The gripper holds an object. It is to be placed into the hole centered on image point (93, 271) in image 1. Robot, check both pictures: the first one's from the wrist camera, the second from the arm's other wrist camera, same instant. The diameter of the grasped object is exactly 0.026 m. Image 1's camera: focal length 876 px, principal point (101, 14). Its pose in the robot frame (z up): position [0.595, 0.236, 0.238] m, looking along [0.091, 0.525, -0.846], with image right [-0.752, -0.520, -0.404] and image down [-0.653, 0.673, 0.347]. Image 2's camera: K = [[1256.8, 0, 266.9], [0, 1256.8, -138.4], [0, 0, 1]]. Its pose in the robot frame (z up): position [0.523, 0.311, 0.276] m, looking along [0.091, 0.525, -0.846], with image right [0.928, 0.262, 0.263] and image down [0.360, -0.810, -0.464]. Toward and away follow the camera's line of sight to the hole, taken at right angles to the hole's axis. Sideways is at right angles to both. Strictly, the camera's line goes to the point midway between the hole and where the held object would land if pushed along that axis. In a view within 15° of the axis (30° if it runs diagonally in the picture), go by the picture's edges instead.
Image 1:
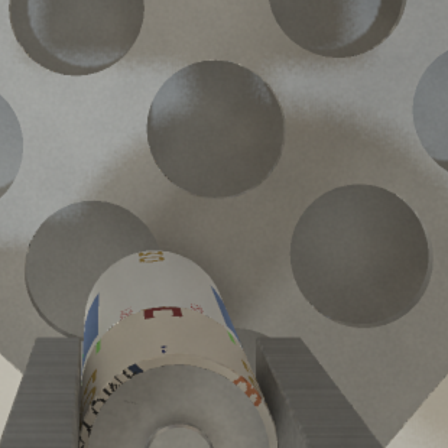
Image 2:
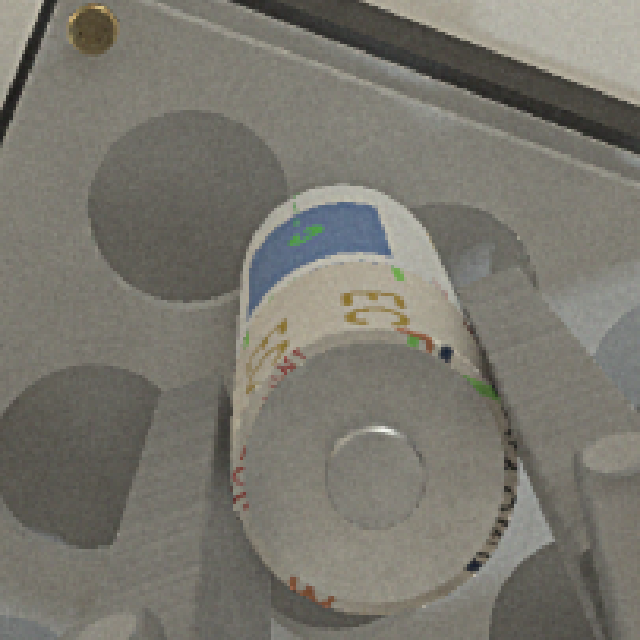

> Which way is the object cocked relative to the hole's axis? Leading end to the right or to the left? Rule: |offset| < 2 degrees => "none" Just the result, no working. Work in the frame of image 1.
Left
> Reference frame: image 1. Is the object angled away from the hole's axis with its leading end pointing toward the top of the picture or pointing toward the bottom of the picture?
Up
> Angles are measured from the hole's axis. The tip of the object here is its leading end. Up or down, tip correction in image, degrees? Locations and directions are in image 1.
Down 4.5°
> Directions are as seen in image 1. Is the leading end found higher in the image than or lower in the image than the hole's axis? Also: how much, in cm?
0.81 cm lower
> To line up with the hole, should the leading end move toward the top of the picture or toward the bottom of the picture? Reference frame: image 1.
Up
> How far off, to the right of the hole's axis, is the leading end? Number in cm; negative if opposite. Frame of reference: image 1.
1.15
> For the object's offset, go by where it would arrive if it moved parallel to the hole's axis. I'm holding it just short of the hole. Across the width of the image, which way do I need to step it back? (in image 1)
To the left.
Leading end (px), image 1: (154, 319)
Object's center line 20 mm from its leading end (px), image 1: (162, 362)
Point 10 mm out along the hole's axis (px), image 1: (90, 283)
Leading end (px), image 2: (341, 284)
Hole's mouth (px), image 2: (440, 300)
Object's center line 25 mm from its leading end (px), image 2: (355, 361)
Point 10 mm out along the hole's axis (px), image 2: (457, 333)
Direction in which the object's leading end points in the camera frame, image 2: [0.00, 0.00, 1.00]
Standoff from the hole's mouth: 0.28 cm
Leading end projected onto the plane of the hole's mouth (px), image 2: (338, 276)
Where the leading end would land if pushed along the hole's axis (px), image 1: (154, 315)
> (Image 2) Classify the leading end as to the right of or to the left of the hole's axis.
Left
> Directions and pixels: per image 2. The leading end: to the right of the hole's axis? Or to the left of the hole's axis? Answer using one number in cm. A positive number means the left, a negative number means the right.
1.10
